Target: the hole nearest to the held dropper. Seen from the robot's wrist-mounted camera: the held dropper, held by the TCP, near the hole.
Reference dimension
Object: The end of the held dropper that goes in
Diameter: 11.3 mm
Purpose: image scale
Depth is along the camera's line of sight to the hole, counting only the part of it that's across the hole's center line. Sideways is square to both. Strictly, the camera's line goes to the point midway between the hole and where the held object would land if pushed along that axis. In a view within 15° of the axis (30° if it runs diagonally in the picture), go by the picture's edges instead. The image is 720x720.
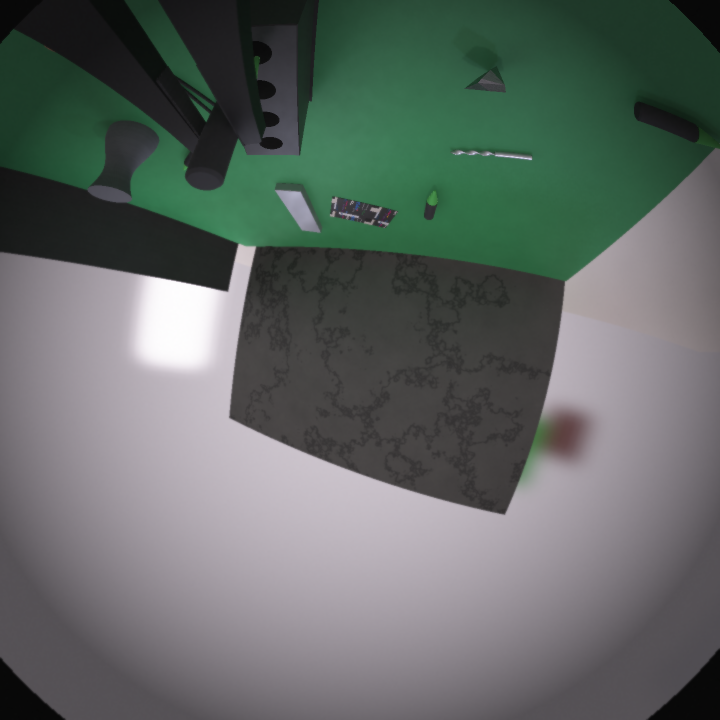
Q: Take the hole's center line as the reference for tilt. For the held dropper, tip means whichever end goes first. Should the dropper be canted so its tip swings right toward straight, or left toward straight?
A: Left
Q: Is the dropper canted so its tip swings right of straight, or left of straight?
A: Right
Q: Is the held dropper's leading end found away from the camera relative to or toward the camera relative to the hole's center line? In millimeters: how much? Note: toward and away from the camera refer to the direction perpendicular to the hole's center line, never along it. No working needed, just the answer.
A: 1.2 mm away
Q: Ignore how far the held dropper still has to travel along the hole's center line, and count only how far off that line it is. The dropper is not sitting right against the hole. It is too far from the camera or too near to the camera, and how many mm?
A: Too far from the camera, by 1.2 mm.
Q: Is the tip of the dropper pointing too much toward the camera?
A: No
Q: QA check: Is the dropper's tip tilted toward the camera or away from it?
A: The tip is tilted 7° away from the camera.
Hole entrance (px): (254, 53)
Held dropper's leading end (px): (257, 58)
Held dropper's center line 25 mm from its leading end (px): (238, 93)
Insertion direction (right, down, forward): [0.06, -0.99, -0.10]
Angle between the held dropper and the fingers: 90 degrees
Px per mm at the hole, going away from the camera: 1.8
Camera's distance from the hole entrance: 13.6 cm
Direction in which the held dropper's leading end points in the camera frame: [0.07, -1.00, 0.04]
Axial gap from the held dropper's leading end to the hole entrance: 1.4 mm
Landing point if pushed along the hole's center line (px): (257, 56)
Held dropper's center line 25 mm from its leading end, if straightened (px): (242, 99)
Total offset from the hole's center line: 2.2 mm
